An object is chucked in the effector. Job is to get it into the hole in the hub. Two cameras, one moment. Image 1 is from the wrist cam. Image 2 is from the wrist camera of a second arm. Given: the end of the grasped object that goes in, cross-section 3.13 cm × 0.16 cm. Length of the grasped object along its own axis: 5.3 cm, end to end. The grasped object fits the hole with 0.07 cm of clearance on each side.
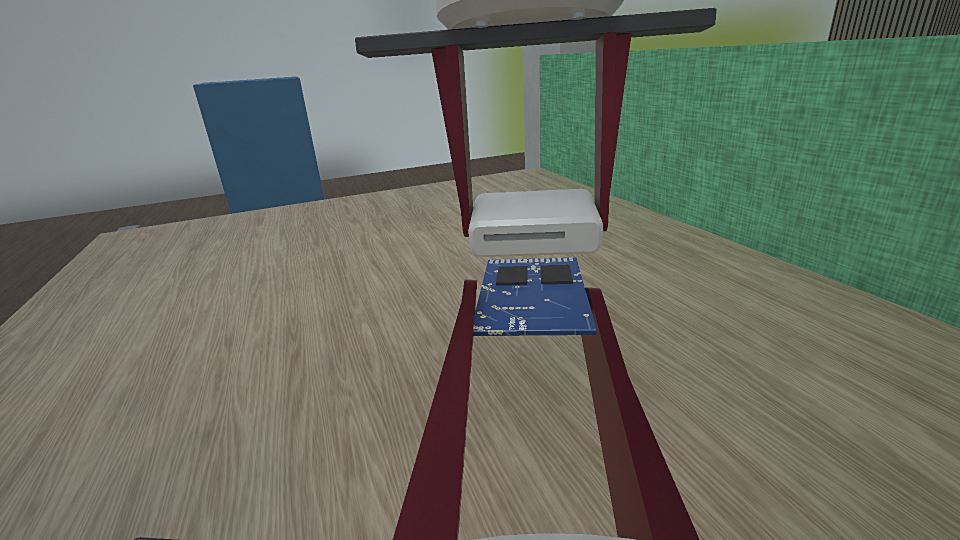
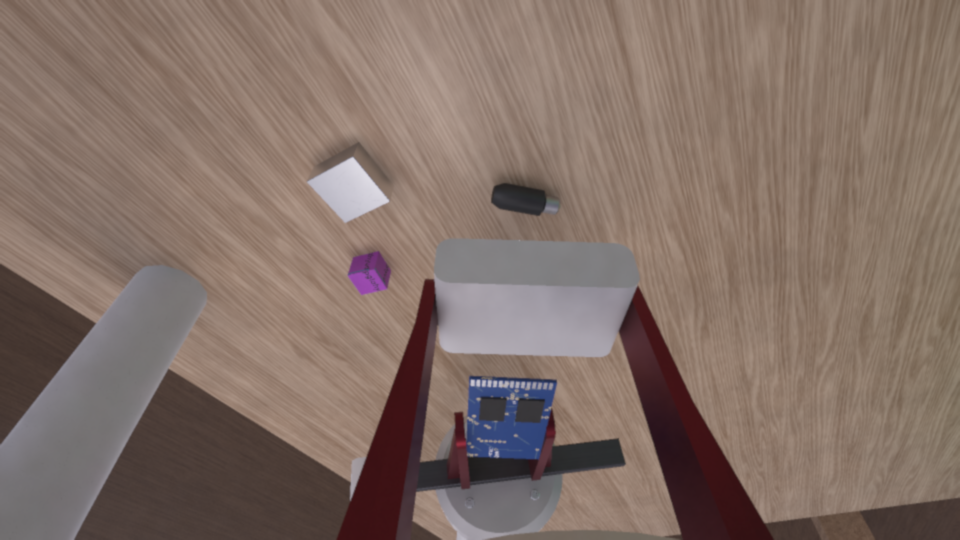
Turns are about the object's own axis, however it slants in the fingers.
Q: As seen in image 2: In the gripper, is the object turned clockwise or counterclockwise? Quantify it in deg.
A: 7.4° clockwise
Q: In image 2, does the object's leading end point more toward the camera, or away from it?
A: Toward
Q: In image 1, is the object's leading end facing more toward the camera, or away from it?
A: Away
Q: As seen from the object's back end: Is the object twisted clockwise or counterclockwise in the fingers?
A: Counterclockwise
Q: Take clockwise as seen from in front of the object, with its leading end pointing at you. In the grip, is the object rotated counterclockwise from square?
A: No
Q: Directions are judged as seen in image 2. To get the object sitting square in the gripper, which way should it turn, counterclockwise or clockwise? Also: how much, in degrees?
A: 7.4° counterclockwise
